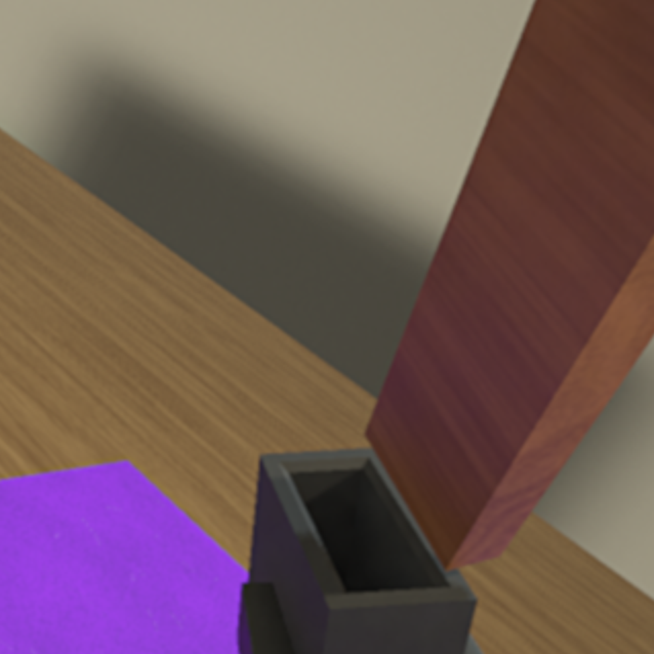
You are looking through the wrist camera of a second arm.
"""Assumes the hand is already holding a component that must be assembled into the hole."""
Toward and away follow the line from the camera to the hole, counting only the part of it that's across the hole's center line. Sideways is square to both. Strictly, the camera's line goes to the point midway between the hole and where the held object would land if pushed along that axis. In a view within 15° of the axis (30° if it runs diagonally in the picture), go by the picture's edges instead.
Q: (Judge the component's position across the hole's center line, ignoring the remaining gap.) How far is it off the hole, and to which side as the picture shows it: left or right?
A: 6.9 mm to the right

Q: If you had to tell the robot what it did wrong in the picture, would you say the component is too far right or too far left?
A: I'd say it's too far right.

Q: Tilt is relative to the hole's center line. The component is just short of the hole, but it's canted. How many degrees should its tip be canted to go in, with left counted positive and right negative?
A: -8°

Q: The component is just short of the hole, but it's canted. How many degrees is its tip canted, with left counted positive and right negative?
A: +8°

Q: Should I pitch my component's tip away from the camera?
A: No.

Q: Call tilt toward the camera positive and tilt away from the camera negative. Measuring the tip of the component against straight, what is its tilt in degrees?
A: -19°

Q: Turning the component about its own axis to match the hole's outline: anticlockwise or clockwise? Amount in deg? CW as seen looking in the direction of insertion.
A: 10 deg clockwise

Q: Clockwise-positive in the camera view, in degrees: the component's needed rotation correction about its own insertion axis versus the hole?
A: 10°

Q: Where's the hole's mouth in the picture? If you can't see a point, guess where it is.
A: [356, 518]

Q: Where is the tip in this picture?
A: [427, 494]

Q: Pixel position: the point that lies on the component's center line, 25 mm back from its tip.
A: [502, 351]

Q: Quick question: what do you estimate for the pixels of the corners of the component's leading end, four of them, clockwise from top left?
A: [368, 439], [410, 429], [491, 555], [445, 568]

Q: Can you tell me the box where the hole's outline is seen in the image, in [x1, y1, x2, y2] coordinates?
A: [288, 461, 438, 586]

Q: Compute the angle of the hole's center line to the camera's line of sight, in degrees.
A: 52

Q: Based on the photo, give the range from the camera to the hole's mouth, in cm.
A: 11.6 cm

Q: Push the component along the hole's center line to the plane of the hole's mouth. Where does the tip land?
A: [420, 529]

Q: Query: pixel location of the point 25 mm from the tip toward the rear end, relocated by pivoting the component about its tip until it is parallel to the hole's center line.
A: [466, 294]

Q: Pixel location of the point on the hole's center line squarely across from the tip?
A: [362, 484]
